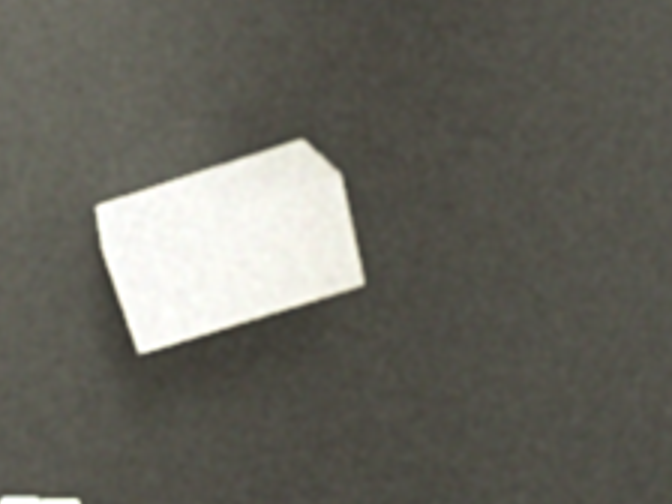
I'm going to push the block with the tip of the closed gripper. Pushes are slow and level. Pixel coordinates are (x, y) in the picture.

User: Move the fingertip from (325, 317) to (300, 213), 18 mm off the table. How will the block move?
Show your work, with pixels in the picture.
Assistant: In the picture, it goes mostly up.
The center of mass is at (223, 243). Projected to the push's height, it's at (221, 239).
The push's line passes right of the center of mass.
Pushing up, right of the center of mass, turns it counterclockwise.
Answer: It slides, and turns counterclockwise by about 35° (seen from above).
